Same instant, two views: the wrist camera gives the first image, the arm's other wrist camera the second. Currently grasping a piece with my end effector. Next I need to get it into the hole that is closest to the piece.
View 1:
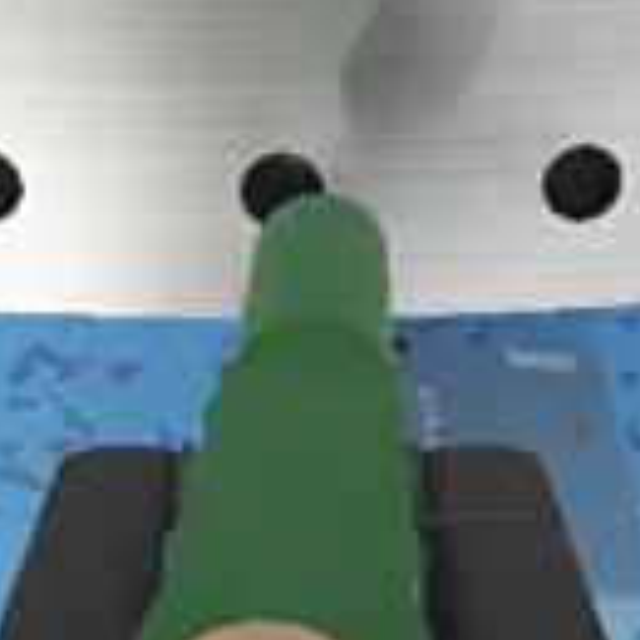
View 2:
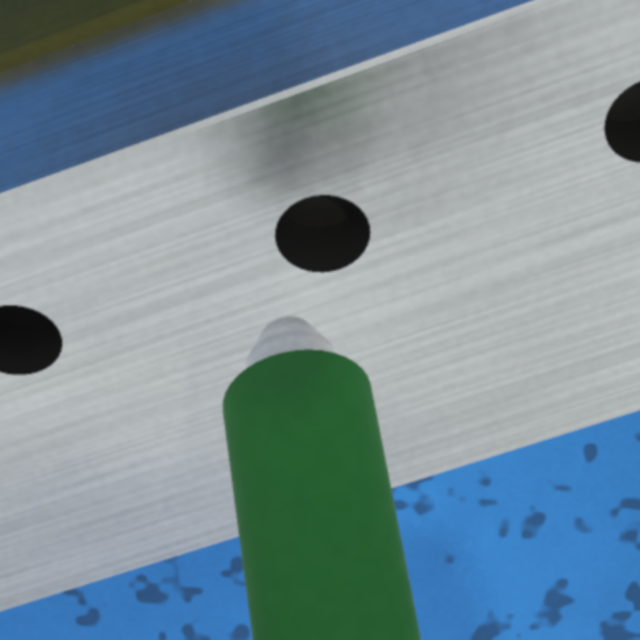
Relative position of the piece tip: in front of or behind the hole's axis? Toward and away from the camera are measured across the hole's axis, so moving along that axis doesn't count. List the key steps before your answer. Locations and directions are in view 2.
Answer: View 2: leading end at [286, 334], hole at [322, 234]
View 1: leading end at [323, 236], hole at [282, 192]
Let g be the gap along the axis, d the offset away from view 2's camera, and s the offset to the right in view 2
s ≈ -3.3 mm
In view 2 it looks 7.0 mm out along the axis: 0.59 g + 0.81 d + 0.02 s = 7.0
In view 1 it looks 3.6 mm out along the axis: 0.36 g - 0.9 d - 0.25 s = 3.6
Solving: g = 10.5 mm, d = 1.1 mm
Answer: behind
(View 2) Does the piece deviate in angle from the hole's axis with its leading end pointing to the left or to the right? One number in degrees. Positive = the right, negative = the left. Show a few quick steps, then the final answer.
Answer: Leading end at [286, 334]
20 mm back along its center line: [325, 567]
If it were straight, that would be at [297, 549]
The difference has a component of 25.7 px to the right
At about 16.43 px/mm, that's 25.7 / 16.43 = 1.6 mm
Its rear end leans asin(1.6 / 20) = 5° that way, so its leading end points to the left
Answer: -5
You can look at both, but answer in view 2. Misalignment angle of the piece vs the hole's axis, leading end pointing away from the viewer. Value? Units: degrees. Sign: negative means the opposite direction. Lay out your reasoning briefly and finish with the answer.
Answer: If it were straight, the piece would be seen about 41° from end-on
It's seen about 47° from end-on
Its rear end leans 47 - 41 = 6° away from the viewer, so its leading end points toward the viewer
Answer: -6
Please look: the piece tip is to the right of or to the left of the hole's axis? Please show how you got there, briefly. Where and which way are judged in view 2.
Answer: Leading end at [286, 334], hole at [322, 234]
Gap along the axis ≈ 10.5 mm
Pushed straight in, it lands at [282, 249]
Its miss has a component of 41.4 px to the left
Scale that way ≈ 12.51 px/mm
Offset = 41.4 / 12.51 = 3.3 mm
Answer: left
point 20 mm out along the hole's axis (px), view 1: [278, 286]
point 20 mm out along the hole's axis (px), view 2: [339, 409]
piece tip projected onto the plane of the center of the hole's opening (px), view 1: [321, 191]
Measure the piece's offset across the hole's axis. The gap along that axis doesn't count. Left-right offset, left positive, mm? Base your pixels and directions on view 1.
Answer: -3.5 mm
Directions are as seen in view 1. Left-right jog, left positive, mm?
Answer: 3.5 mm
